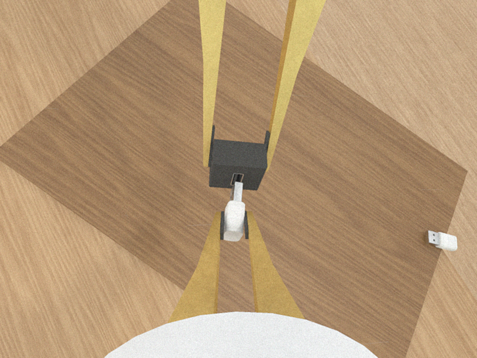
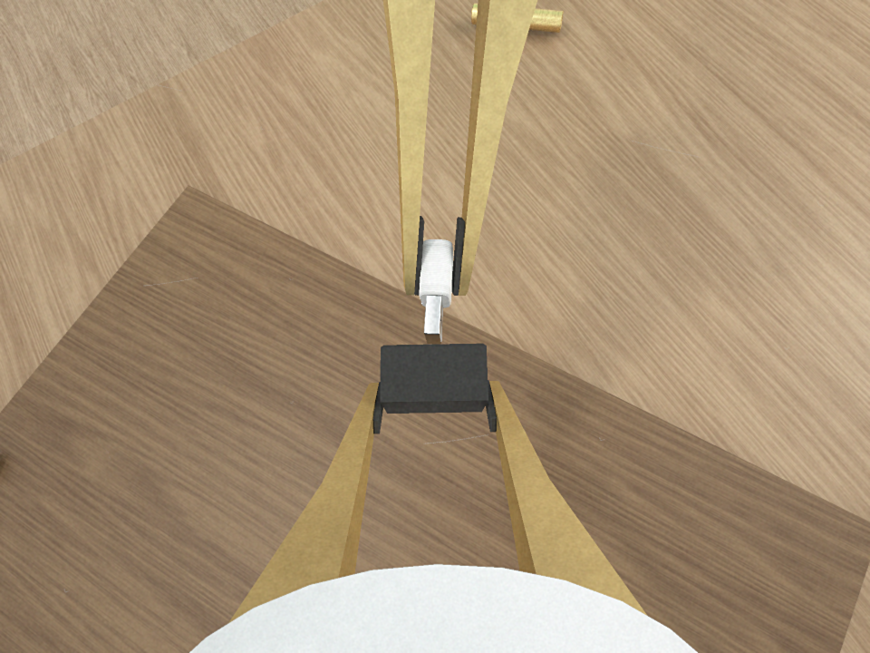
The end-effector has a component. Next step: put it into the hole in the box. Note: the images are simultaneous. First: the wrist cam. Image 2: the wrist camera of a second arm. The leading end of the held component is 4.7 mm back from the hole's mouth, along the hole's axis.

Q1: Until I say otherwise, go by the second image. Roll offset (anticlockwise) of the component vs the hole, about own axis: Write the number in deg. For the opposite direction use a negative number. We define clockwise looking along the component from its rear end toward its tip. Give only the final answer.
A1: -4
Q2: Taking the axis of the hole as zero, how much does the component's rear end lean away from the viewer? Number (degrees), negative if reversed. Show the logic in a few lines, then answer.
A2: Tip at x=432, y=339
20 mm back along its center line: x=436, y=276
If it were straight, that would be at x=431, y=276
The difference has a component of 0.5 px away from the viewer
At about 1.05 px/mm, that's 0.5 / 1.05 = 0.5 mm
Its rear end leans asin(0.5 / 20) = 1° that way, so its tip points toward the viewer
Final answer: 1
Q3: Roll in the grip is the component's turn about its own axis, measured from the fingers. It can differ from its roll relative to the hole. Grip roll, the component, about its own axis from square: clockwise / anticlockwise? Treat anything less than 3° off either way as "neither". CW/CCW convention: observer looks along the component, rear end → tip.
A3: clockwise
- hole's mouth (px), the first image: x=236, y=179
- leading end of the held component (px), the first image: x=236, y=186
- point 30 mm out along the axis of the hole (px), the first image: x=237, y=228
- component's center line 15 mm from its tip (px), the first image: x=234, y=211
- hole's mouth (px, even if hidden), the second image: x=432, y=354
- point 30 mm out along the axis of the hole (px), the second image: x=431, y=259
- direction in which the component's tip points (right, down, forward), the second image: [-0.06, 0.96, -0.27]
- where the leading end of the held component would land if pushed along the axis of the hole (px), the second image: x=433, y=354
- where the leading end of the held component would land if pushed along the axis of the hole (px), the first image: x=236, y=179
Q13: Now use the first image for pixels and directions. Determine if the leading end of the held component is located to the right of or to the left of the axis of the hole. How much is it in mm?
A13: 0.2 mm left
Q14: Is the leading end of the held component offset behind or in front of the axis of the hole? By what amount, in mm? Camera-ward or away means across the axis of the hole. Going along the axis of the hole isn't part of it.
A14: 0.1 mm behind
